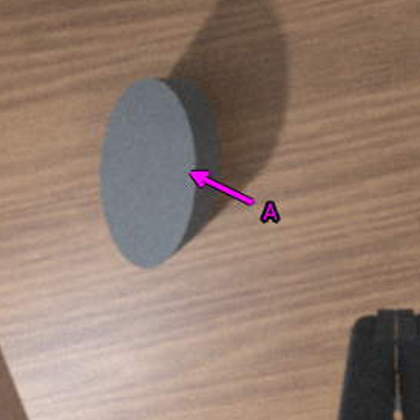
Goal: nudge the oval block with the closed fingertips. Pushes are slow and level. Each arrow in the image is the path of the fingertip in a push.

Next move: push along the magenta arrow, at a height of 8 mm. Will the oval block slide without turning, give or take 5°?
Yes.
